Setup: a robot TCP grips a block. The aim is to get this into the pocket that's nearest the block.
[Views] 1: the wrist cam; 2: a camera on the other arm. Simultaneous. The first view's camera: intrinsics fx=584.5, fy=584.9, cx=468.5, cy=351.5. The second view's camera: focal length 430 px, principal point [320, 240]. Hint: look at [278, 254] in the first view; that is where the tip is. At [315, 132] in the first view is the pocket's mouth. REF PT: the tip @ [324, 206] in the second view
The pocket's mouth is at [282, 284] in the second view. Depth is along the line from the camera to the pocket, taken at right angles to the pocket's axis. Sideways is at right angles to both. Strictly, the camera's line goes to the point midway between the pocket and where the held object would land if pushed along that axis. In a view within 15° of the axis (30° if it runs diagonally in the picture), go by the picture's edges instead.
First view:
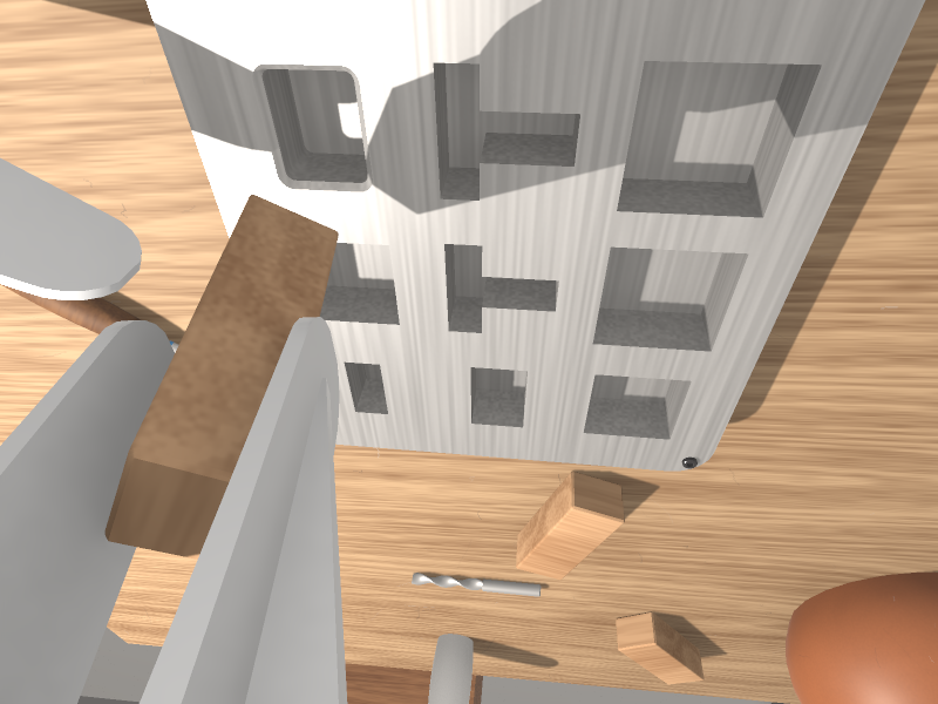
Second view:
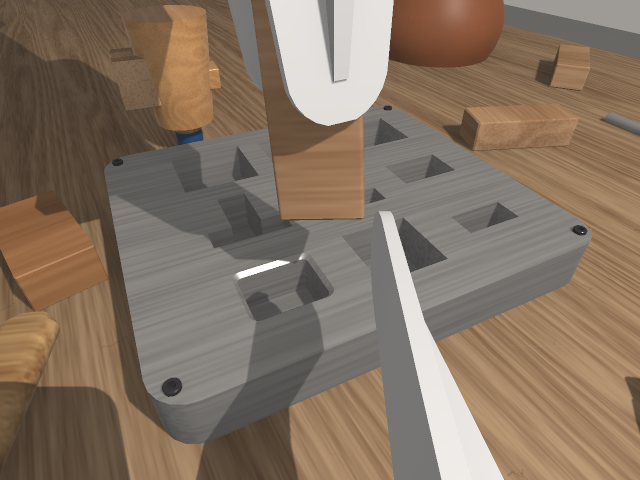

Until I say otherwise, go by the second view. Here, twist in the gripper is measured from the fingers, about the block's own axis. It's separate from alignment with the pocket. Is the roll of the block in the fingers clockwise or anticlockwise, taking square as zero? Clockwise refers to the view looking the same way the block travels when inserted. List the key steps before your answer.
Across its tip, its midline runs from [287, 206] to [361, 205]
Square in the fingers, that would run from [289, 215] to [356, 197]
So it's rolled about 31° clockwise
Final answer: Clockwise

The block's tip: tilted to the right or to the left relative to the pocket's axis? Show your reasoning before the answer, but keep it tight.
Tip at [324, 206]
10 mm back along its center line: [321, 167]
If it were straight, that would be at [324, 170]
The difference has a component of 2.6 px to the left
At about 4.33 px/mm, that's 2.6 / 4.33 = 0.6 mm
Its tail end leans asin(0.6 / 10) = 3° that way, so its tip points to the right
Final answer: Right

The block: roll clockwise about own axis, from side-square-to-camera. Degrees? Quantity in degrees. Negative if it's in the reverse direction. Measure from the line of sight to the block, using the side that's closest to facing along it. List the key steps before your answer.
Across its tip, its midline runs from [287, 206] to [361, 205]
Square to the camera, that would run from [287, 208] to [361, 203]
So it's rolled about 7° clockwise
Final answer: 7

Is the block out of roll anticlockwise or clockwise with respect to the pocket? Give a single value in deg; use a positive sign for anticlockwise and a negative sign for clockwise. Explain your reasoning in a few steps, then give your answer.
Across its tip, its midline runs from [287, 206] to [361, 205]
Matched to the pocket, that would run from [289, 215] to [356, 197]
So it's rolled about 31° clockwise
Final answer: -31

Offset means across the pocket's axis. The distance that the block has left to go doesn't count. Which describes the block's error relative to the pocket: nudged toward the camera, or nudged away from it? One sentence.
It's nudged away from the camera.

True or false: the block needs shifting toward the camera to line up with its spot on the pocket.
True

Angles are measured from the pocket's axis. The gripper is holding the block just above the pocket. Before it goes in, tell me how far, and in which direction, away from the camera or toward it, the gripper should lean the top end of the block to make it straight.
7 degrees, toward the camera

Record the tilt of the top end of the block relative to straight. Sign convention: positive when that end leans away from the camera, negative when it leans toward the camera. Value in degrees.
7°
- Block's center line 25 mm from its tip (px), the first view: [243, 355]
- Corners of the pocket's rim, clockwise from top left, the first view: [257, 71], [350, 73], [367, 186], [285, 183]
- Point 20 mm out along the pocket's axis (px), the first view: [279, 184]
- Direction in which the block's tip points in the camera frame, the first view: [-0.03, -0.69, 0.72]
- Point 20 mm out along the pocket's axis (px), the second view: [277, 225]
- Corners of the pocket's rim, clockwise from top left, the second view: [235, 276], [305, 254], [331, 291], [255, 318]
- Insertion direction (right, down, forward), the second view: [0.00, 0.78, 0.63]
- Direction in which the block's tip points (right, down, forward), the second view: [0.07, 0.85, 0.52]
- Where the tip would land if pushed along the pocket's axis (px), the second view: [323, 275]
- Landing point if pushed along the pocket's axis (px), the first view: [317, 188]

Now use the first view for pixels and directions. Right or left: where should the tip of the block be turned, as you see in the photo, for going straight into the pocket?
right

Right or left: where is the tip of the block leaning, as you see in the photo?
left
